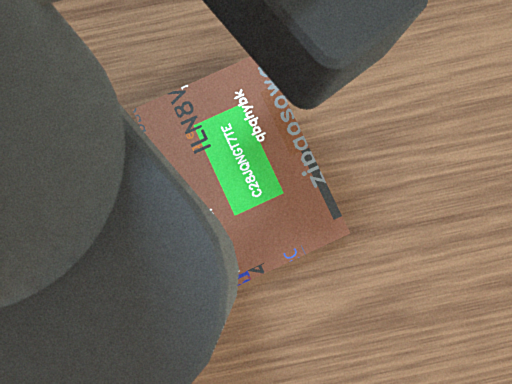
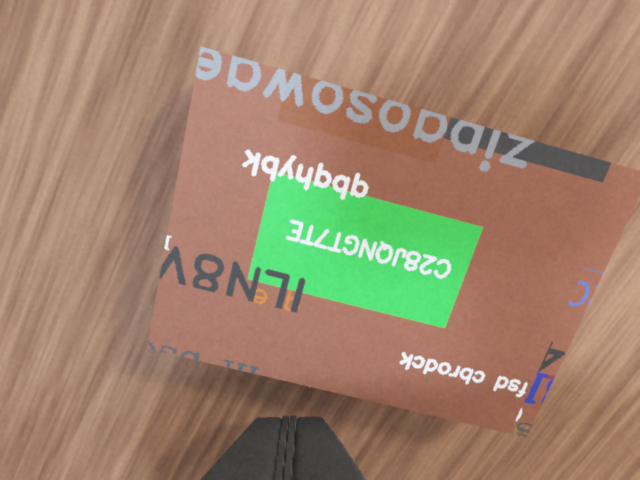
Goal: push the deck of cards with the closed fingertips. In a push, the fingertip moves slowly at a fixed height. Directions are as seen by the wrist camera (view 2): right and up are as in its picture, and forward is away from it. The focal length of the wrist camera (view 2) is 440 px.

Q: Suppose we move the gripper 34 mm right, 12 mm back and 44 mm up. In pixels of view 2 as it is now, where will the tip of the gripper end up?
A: (444, 262)

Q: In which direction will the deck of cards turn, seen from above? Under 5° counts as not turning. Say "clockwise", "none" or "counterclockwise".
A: counterclockwise

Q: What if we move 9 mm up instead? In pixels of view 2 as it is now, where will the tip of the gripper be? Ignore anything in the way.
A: (292, 401)
